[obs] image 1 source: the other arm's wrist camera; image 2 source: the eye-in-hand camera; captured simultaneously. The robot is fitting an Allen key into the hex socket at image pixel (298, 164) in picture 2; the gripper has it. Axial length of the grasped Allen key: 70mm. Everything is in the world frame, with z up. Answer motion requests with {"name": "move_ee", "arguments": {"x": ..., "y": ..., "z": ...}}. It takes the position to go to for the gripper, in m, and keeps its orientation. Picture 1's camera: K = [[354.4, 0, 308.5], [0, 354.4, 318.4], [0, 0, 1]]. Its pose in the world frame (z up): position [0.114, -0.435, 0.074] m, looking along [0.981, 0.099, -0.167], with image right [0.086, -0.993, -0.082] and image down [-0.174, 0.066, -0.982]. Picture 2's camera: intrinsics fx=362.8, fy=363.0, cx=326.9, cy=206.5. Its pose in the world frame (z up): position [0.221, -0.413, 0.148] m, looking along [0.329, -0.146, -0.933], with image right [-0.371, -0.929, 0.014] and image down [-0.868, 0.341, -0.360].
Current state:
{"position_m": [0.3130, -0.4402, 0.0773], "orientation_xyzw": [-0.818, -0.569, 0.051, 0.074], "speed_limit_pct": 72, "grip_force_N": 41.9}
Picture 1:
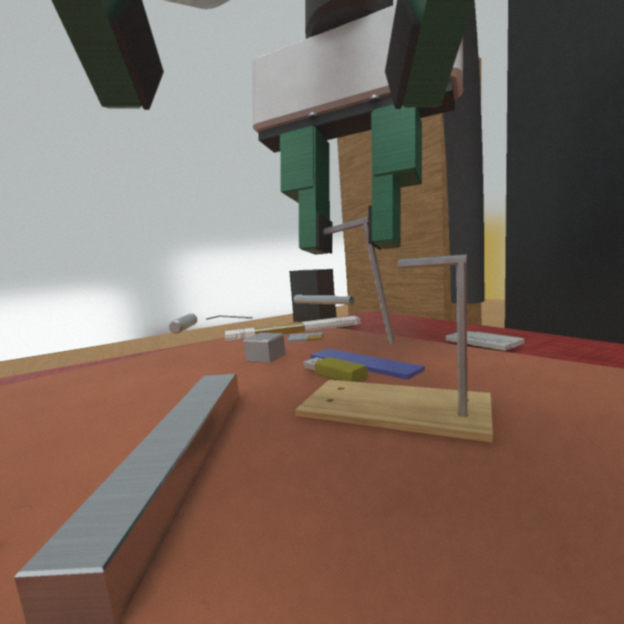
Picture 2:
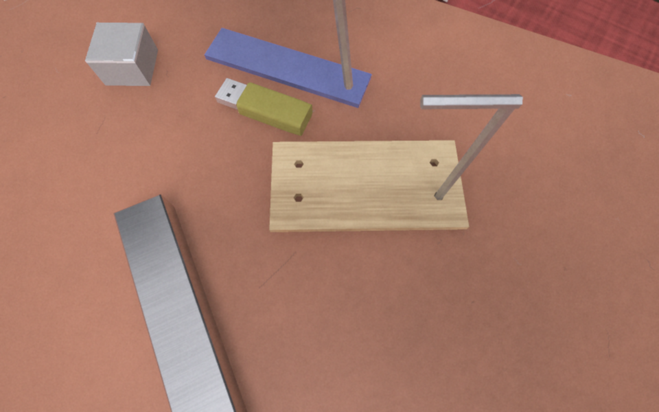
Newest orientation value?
[-0.818, -0.569, 0.051, 0.074]
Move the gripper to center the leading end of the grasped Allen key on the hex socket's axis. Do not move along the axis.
{"name": "move_ee", "arguments": {"x": 0.2959, "y": -0.4104, "z": 0.0773}}
